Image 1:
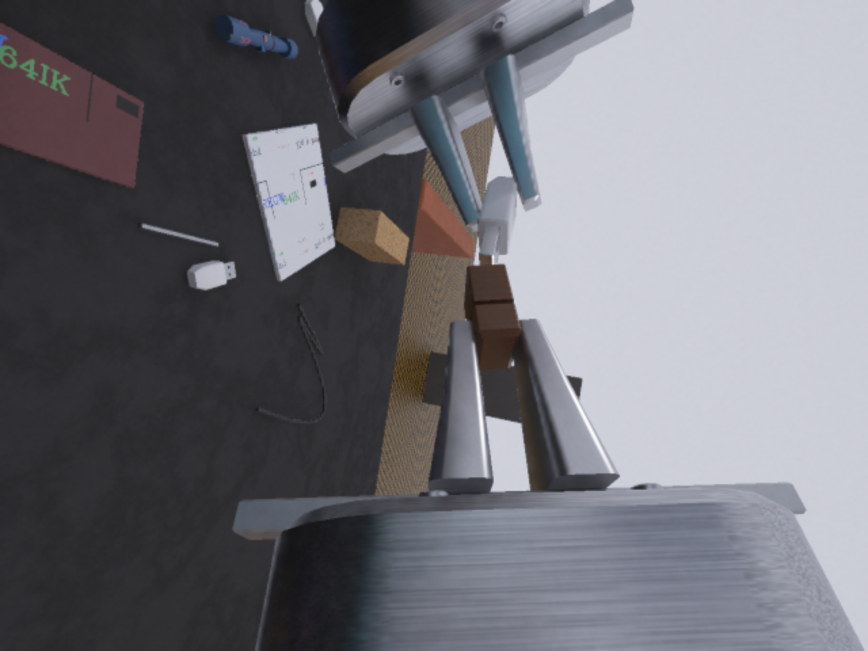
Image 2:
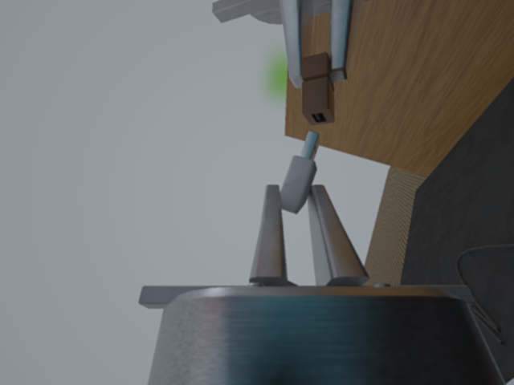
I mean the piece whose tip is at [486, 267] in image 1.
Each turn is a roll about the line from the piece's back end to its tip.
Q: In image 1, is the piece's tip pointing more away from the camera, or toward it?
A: toward
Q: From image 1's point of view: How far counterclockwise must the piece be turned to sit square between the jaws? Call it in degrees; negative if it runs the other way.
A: 18
